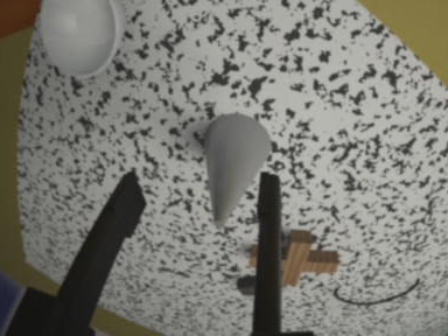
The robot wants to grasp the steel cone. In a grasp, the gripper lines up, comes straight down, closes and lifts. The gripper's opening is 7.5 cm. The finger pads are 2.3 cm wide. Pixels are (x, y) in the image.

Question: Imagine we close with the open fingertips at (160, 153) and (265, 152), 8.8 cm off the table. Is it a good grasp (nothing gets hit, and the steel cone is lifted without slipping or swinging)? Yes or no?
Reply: No
